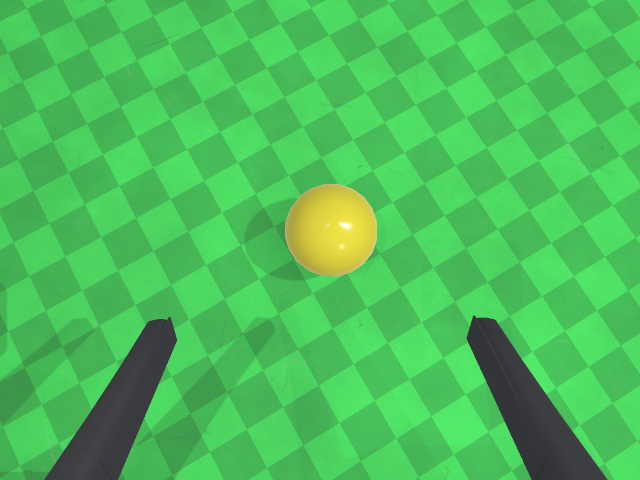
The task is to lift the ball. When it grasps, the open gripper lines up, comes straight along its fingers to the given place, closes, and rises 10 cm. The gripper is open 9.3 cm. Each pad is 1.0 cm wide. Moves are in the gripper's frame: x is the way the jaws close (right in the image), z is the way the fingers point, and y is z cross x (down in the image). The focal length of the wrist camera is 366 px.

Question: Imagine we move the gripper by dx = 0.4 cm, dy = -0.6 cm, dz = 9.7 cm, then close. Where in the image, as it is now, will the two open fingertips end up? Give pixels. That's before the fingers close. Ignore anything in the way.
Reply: (240, 185) and (415, 185)

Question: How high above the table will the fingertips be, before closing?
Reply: 3.1 cm

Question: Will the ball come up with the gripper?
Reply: No.
